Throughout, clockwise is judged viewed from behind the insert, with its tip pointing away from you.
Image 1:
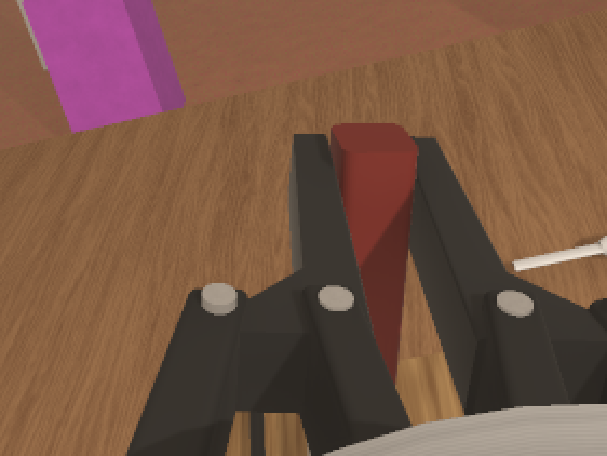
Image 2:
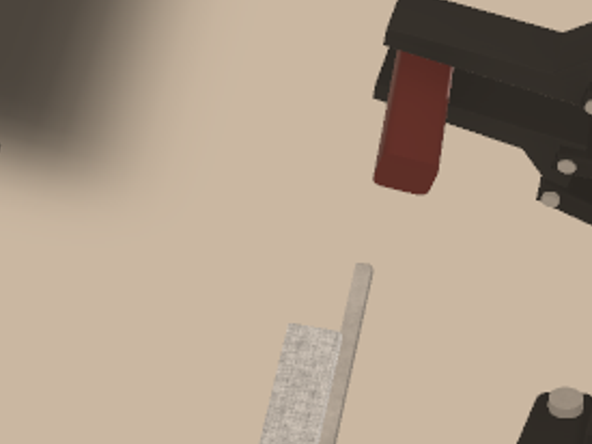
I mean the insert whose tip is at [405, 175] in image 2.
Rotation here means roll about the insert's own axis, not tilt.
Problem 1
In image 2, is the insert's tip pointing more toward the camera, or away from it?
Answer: Toward
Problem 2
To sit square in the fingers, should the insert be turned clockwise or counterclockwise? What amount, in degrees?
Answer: Clockwise, 5°
